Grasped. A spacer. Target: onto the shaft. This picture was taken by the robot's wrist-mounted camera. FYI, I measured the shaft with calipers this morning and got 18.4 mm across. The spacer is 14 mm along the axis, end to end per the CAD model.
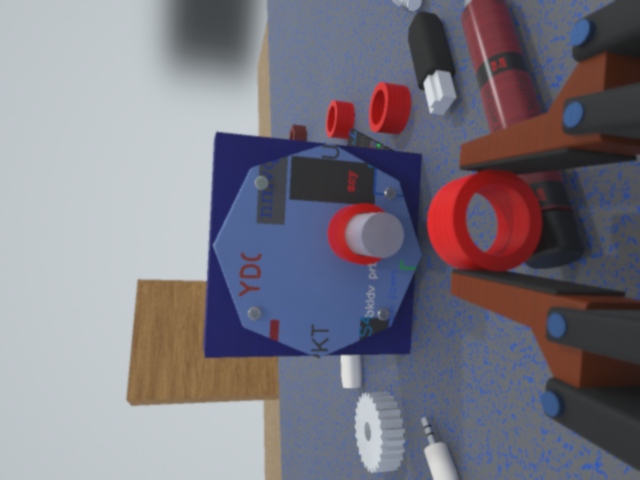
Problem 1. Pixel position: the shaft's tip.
(383, 235)
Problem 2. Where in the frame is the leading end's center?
(469, 224)
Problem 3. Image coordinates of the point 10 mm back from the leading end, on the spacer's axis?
(489, 221)
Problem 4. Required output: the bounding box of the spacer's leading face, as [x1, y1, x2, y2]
[427, 178, 508, 270]
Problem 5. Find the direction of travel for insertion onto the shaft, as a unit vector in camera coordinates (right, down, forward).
[-0.27, -0.03, 0.96]
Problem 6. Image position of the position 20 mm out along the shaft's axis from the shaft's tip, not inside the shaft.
(404, 236)
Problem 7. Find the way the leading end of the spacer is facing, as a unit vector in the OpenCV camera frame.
[-0.26, 0.05, 0.96]
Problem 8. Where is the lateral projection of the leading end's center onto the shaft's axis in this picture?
(458, 239)
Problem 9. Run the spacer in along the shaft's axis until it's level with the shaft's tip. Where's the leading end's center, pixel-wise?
(391, 224)
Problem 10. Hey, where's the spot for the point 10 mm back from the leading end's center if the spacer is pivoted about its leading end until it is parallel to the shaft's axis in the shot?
(490, 224)
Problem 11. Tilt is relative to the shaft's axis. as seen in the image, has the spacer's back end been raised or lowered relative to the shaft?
it's been raised.
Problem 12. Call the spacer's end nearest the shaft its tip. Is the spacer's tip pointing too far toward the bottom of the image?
Yes
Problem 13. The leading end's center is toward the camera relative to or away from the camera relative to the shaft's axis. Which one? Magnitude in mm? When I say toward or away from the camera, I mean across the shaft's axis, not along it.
Away, 3.5 mm
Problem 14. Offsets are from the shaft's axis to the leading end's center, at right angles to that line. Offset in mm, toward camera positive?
-3.5 mm
